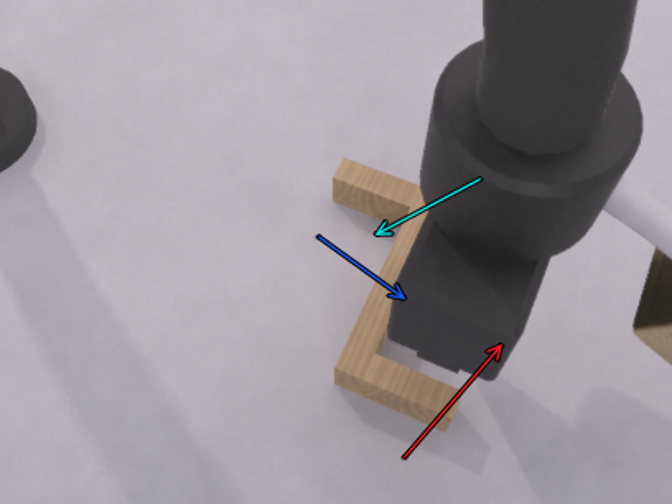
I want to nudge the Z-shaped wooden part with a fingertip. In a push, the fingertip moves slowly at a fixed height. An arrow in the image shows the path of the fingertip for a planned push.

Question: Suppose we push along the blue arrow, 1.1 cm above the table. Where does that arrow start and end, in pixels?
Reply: From (318, 236) to (403, 297)

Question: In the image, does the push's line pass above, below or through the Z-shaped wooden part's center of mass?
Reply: Through it

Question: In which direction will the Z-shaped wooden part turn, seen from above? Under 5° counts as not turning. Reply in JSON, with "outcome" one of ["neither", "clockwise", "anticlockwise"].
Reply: {"outcome": "neither"}
